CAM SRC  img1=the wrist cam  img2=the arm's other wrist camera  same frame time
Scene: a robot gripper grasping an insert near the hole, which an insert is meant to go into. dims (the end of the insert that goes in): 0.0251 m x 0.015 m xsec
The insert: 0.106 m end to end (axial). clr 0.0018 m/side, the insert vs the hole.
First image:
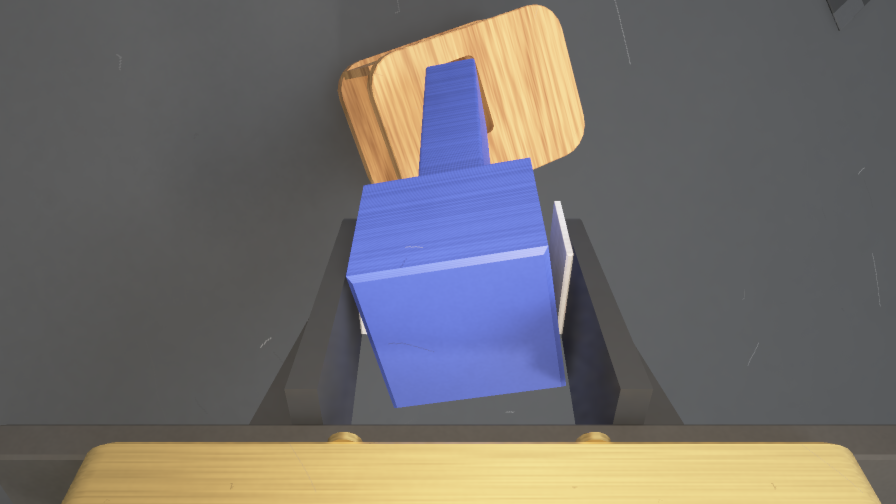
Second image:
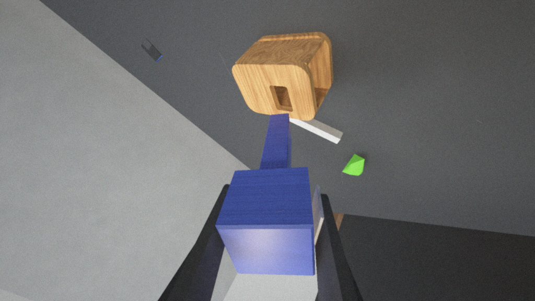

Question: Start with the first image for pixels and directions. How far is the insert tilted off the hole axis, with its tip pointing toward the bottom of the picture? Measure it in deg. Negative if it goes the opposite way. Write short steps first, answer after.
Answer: Tip at [457, 100]
50 mm back along its center line: [459, 182]
If it were straight, that would be at [537, 96]
The difference has a component of 83.1 px toward the bottom of the picture
At about 4.08 px/mm, that's 83.1 / 4.08 = 20.4 mm
Its back end leans asin(20.4 / 50) = 24° that way, so its tip points toward the top of the picture
=> -24
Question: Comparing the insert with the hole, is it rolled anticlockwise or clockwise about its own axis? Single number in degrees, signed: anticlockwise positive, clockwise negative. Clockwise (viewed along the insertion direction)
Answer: -3
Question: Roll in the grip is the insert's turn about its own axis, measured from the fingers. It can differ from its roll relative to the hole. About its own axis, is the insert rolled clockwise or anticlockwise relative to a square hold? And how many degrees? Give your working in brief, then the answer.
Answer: Across its tip, its midline runs from [436, 103] to [478, 96]
Square in the fingers, that would run from [435, 100] to [478, 100]
So it's rolled about 11° anticlockwise
=> 11 deg anticlockwise
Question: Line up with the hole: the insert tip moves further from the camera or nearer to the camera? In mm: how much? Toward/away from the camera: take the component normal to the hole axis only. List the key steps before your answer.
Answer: The first image: tip at [457, 100], hole at [462, 100]
The second image: tip at [281, 127], hole at [281, 99]
Let g be the gap along the axis, d the offset away from the first image's camera, and s the offset downward in the first image
s ≈ -0.4 mm
In the first image it looks -1.6 mm out along the axis: 0.4 g + 0.92 d = -1.6
In the second image it looks 18.6 mm out along the axis: 0.77 g + 0.26 d - 0.59 s = 18.6
Solving: g = 28.6 mm, d = -14.2 mm
=> 14.2 mm further
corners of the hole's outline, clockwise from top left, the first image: [427, 69], [472, 53], [495, 130], [451, 147]
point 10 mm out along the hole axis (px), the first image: [473, 100]
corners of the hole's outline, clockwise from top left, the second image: [268, 85], [286, 86], [293, 112], [276, 109]
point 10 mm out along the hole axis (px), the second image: [276, 106]
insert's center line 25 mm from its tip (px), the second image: [279, 143]
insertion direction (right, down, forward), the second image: [0.47, -0.76, 0.45]
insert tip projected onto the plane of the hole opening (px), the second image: [295, 104]
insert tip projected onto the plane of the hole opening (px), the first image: [424, 101]
